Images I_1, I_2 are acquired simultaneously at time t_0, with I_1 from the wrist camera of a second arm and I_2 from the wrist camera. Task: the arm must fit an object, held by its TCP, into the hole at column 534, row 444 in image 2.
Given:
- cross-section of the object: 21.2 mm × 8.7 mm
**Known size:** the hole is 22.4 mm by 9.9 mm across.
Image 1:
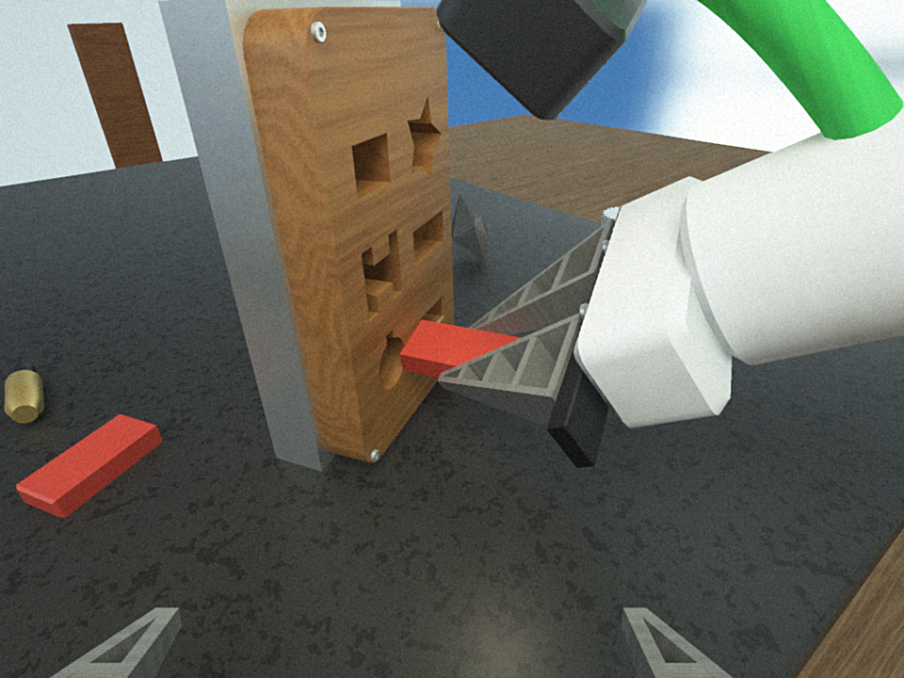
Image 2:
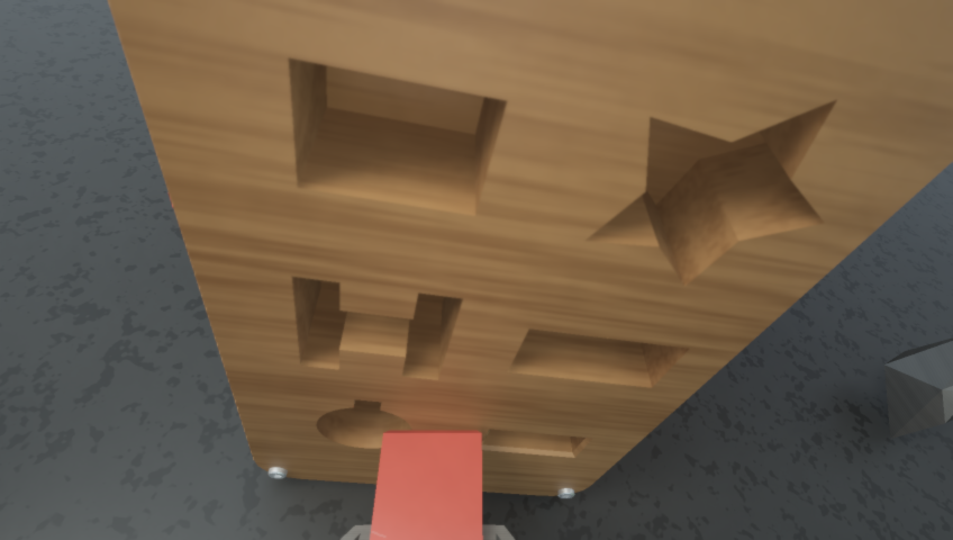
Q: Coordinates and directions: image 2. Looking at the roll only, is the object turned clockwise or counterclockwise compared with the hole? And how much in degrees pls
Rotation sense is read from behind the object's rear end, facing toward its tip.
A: counterclockwise, 12°
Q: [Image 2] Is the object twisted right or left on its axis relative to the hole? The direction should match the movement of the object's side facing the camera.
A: left
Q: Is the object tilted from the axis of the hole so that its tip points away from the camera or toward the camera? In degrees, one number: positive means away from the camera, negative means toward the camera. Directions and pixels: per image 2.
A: 0
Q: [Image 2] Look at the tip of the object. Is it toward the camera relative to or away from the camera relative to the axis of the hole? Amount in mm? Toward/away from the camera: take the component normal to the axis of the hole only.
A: toward, 5 mm
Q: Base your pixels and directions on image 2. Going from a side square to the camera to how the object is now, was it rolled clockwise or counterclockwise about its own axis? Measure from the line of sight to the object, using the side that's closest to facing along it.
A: counterclockwise
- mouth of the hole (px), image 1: (433,317)
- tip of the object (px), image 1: (410,343)
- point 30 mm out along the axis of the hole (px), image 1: (498,329)
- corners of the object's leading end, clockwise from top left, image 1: (418,323), (421,334), (401,365), (399,353)
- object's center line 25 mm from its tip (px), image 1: (468,355)
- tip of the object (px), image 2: (434,436)
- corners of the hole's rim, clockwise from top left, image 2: (492,431), (587,439), (572,456), (482,448)
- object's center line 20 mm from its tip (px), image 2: (428,534)
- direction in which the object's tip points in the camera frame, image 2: [0.00, -0.75, 0.66]
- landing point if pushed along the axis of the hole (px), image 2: (434,435)
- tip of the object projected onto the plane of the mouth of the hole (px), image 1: (410,343)
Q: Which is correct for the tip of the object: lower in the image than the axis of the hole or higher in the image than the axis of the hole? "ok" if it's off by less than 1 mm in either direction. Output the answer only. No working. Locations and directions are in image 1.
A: lower
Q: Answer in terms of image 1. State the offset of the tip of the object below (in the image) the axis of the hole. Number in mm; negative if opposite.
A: 13
